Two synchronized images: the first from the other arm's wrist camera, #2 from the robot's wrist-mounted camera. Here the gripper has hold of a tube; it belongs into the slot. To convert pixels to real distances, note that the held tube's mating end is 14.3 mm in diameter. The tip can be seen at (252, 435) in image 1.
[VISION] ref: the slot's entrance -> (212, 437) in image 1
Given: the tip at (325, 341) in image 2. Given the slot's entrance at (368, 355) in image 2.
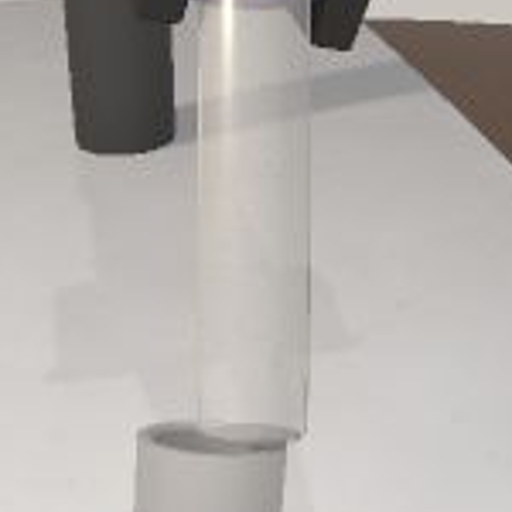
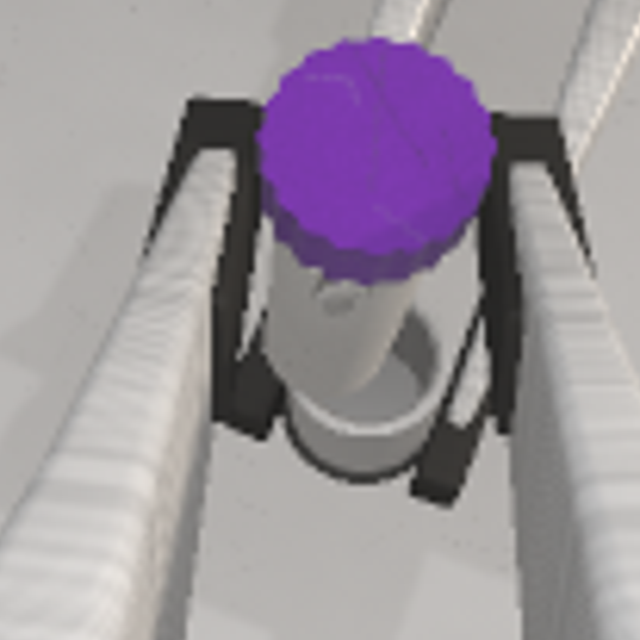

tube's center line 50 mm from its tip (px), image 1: (254, 49)
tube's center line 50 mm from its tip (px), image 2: (360, 211)
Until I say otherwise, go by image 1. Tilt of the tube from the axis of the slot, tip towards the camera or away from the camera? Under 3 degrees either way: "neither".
neither
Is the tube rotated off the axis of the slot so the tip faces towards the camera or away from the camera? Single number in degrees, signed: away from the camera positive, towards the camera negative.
1
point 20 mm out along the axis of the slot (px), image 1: (222, 283)
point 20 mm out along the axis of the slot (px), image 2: (372, 314)
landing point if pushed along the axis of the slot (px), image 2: (325, 342)
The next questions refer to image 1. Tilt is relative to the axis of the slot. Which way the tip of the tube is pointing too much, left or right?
It points too much to the right.
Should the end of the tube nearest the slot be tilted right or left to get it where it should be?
left
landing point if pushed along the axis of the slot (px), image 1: (252, 439)
